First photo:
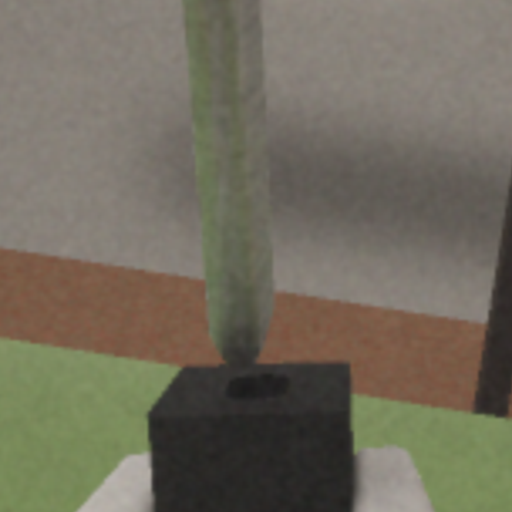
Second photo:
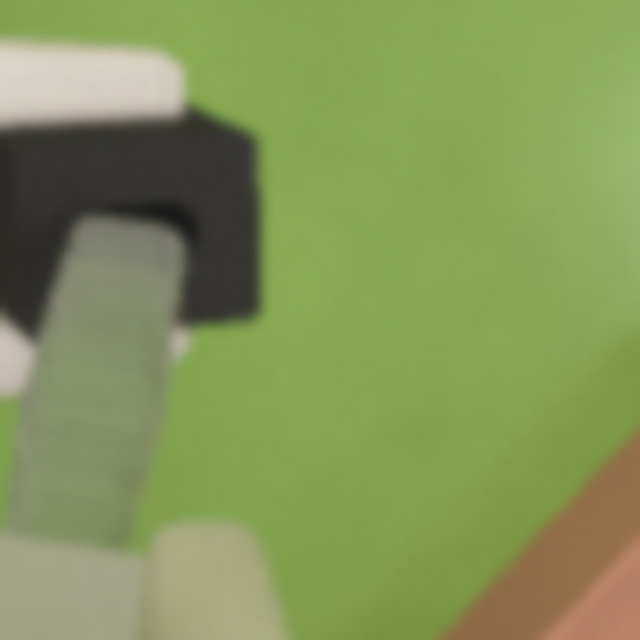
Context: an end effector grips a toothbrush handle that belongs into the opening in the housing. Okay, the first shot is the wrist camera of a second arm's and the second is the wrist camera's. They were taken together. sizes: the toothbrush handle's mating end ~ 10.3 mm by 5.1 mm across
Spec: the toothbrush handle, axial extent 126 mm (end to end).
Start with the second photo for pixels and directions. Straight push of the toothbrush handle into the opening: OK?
No. Tilt the toothbrush handle's tail end 19.9° right, pivoting on its leading end. Turn it 9.8° counterclockwise, as seen from its tail end. Shift the toothbrush handle 2.4 mm right and 0.9 mm down in the image. Then guide it straight in.
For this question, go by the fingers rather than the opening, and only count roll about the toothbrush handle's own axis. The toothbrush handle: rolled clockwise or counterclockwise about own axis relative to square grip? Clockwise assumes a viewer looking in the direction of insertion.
clockwise
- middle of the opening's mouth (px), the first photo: [257, 386]
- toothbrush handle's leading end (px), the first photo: [244, 353]
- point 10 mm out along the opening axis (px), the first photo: [253, 289]
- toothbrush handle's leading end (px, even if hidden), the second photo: [129, 237]
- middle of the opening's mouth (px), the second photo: [141, 237]
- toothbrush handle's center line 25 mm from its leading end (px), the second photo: [113, 311]
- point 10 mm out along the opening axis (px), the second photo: [174, 259]
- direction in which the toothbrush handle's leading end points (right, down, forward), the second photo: [-0.04, -0.28, 0.96]
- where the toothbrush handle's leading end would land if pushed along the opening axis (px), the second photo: [116, 229]
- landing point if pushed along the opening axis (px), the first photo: [246, 391]
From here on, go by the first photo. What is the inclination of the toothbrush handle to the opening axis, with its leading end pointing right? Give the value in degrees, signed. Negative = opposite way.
0.6
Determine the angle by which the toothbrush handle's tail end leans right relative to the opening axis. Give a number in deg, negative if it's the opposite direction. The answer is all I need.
-0.6
